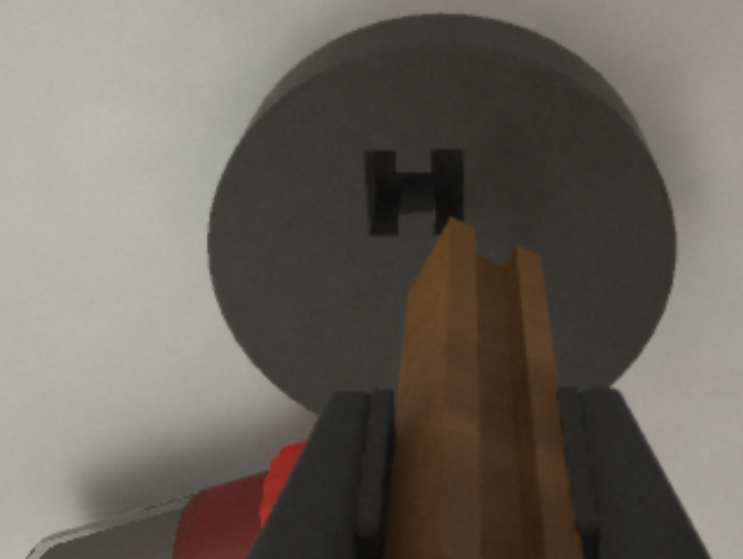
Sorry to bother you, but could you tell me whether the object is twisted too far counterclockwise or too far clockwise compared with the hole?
Clockwise
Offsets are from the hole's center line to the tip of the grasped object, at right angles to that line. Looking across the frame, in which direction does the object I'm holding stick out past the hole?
To the right.
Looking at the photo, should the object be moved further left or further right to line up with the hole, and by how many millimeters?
Further left, 8.2 mm
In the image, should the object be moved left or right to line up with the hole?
Left
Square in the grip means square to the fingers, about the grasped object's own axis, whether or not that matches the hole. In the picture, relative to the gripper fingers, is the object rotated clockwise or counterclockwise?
It's rotated clockwise.
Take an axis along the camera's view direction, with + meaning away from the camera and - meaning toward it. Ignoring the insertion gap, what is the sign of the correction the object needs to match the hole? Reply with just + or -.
-
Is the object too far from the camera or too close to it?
Too far from the camera, by 4.8 mm.
